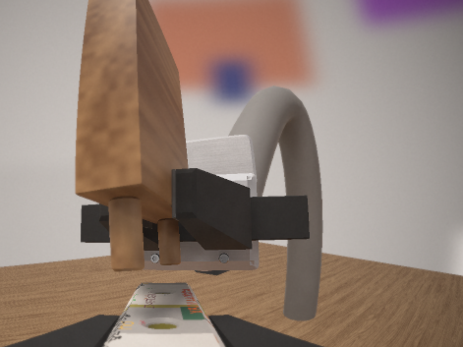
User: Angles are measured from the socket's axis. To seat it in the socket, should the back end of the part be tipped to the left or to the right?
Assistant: right
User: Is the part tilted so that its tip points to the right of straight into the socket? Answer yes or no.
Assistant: yes
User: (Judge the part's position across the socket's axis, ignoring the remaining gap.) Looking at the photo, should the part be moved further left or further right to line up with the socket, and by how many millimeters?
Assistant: Further right, 2.3 mm
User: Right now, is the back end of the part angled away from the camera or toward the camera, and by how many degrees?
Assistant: Away from the camera, 4 degrees
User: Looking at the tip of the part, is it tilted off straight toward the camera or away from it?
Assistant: Toward
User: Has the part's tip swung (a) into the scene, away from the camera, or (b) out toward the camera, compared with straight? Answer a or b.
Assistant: b
